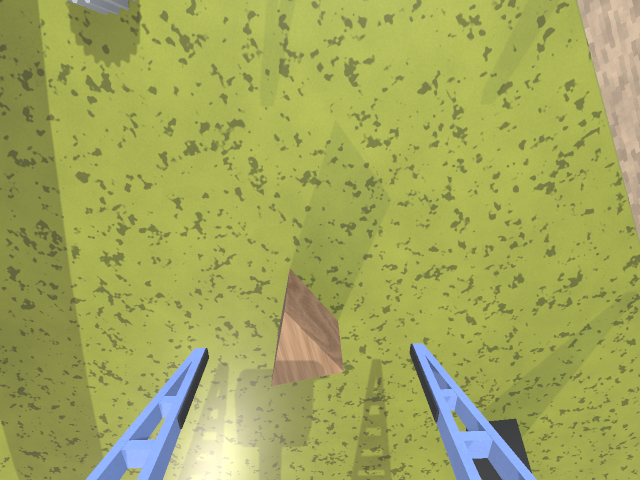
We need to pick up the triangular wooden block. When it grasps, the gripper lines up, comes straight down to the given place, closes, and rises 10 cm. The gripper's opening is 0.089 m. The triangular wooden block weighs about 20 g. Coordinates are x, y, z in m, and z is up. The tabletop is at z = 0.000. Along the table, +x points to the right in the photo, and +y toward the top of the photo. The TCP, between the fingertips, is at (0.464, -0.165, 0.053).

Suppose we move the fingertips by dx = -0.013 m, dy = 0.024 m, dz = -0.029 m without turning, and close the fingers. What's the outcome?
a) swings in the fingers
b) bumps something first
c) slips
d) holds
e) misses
e
